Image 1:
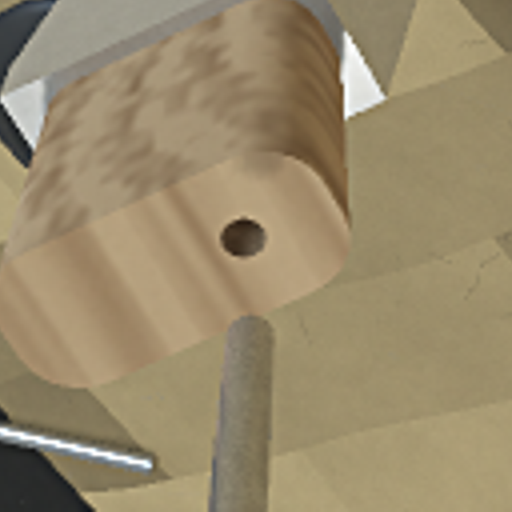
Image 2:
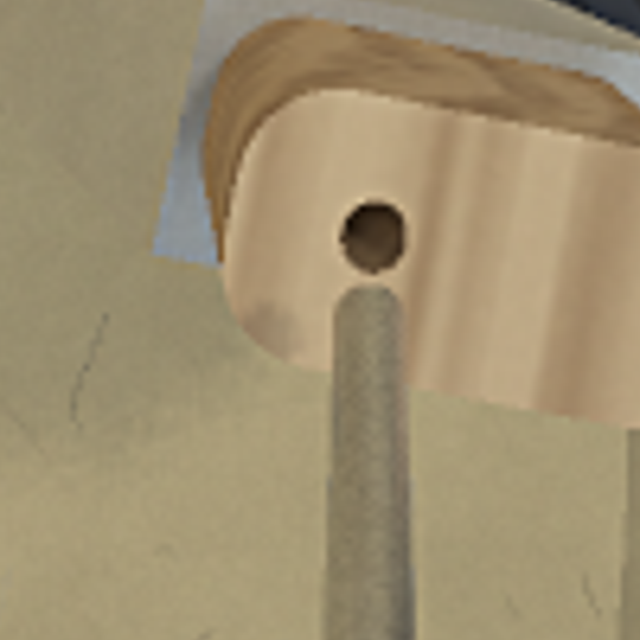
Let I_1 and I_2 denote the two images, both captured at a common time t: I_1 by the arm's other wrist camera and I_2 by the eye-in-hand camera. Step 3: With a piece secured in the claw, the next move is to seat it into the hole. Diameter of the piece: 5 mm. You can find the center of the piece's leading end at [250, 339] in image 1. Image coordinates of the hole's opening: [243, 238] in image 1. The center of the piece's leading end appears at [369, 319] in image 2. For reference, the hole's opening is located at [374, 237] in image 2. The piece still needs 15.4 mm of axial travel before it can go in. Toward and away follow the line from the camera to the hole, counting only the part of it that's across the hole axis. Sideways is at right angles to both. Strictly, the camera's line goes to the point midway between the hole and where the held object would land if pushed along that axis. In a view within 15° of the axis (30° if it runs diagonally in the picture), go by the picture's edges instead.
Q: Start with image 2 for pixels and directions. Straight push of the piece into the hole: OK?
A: No. Tilt the piece's rear end 11 degrees right and 6 degrees toward the camera, pivoting on its leading end. Shift the piece 2.6 mm right. Then push it straight in.
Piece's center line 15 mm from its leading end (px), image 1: [242, 451]
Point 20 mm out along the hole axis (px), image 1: [233, 399]
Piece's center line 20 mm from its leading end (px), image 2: [369, 500]
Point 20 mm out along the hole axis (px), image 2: [416, 328]
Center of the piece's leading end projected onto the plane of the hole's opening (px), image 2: [341, 249]
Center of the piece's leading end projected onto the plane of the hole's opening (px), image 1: [256, 221]
